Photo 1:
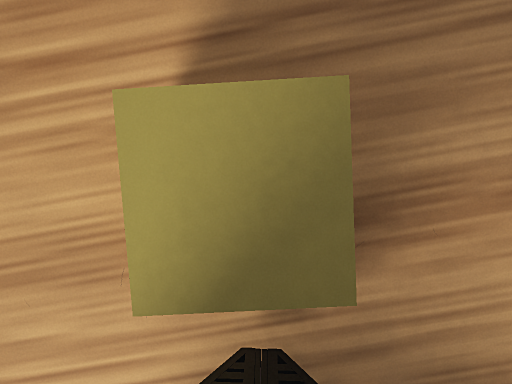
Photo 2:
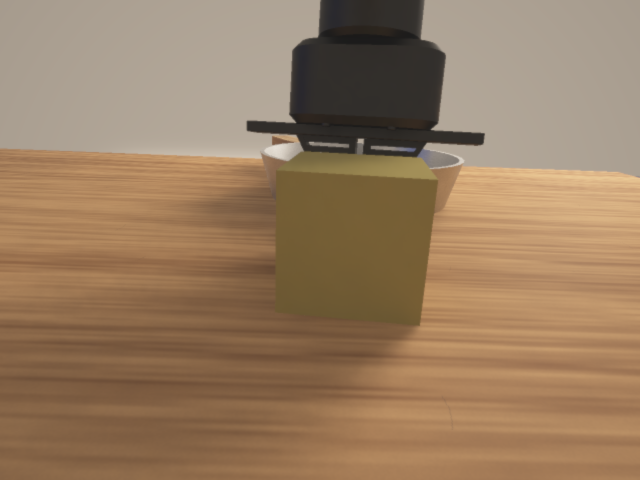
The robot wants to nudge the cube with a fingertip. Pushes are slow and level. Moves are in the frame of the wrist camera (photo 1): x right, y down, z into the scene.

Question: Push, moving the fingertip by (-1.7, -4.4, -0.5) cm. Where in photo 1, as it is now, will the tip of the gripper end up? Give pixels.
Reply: (213, 237)

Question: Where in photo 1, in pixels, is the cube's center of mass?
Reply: (242, 188)

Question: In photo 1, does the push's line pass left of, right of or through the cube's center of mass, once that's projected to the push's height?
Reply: Left of it

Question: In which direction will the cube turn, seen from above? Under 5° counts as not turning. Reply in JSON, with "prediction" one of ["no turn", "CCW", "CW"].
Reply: {"prediction": "CW"}

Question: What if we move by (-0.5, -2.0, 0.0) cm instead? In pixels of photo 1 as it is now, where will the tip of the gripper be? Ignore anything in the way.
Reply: (248, 301)

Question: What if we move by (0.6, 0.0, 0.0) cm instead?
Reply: (277, 356)
